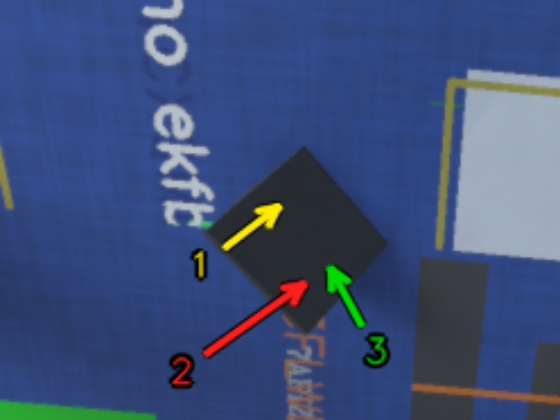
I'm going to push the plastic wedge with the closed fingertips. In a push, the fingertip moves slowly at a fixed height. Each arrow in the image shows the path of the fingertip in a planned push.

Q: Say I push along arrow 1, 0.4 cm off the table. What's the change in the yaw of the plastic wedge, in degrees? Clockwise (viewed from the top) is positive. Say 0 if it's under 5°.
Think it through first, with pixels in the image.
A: The push goes from [225, 246] to [278, 207].
In the image, it goes mostly right.
The center of mass is at [299, 238]. Projected to the push's height, it's at [307, 227].
The push's line passes above the center of mass.
Pushing right, above the center of mass, turns it clockwise.
Answer: 38
